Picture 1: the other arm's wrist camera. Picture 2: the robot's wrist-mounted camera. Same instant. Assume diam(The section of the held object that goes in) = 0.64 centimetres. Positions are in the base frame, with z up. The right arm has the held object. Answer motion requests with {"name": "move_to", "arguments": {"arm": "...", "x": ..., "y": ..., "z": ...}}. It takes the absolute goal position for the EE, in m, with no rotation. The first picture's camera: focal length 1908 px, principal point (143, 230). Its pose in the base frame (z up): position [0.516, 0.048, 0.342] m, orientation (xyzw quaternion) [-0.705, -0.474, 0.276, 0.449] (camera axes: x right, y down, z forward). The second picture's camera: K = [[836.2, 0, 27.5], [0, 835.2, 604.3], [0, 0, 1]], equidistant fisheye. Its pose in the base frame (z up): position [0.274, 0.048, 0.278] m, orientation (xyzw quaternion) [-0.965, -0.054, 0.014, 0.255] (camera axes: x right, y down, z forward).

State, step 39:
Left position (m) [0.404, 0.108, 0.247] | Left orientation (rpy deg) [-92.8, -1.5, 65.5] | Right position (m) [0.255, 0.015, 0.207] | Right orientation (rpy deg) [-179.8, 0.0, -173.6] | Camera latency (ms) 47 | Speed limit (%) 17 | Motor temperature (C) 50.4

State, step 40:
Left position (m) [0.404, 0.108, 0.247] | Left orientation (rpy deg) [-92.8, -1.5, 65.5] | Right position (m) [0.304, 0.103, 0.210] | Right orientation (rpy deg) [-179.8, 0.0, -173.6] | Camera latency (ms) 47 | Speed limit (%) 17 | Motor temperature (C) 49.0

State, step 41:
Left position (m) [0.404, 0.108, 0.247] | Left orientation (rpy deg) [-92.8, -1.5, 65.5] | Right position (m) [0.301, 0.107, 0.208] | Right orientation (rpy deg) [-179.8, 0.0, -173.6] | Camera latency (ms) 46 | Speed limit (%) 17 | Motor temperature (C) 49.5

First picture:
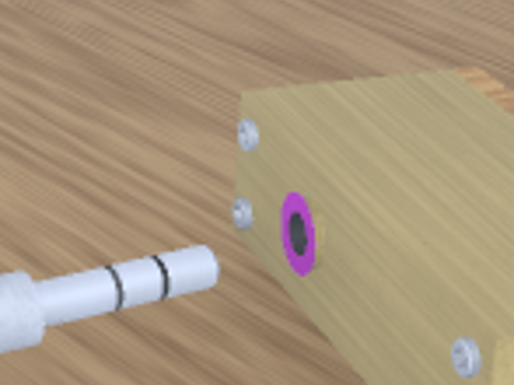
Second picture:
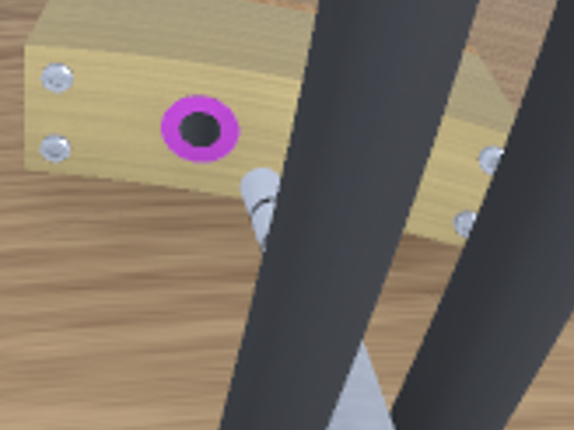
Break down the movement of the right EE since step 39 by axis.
[0.046, 0.092, 0.001]
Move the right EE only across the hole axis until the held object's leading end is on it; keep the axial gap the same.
{"name": "move_to", "arguments": {"arm": "right", "x": 0.292, "y": 0.108, "z": 0.206}}
